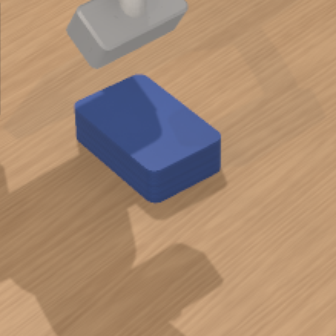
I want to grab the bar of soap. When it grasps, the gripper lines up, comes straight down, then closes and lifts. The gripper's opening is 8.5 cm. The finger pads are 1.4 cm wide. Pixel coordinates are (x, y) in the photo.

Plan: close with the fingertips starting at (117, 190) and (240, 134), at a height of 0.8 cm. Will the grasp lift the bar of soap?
Yes
